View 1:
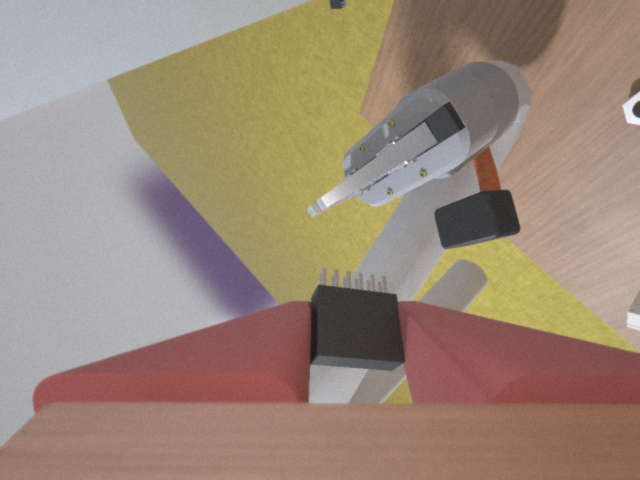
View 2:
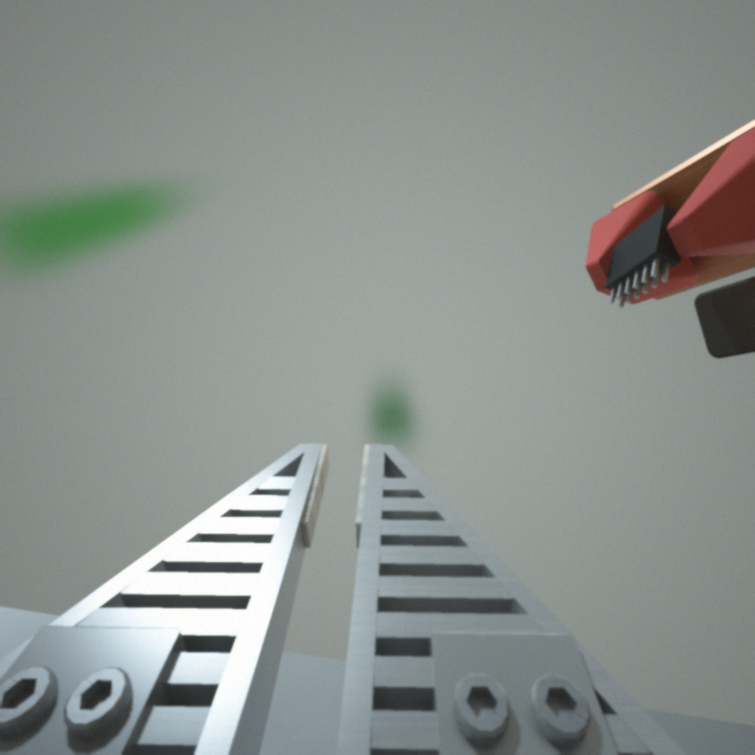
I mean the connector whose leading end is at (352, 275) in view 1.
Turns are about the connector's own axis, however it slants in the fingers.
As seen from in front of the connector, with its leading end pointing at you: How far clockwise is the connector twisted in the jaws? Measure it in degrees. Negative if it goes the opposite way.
-14.1
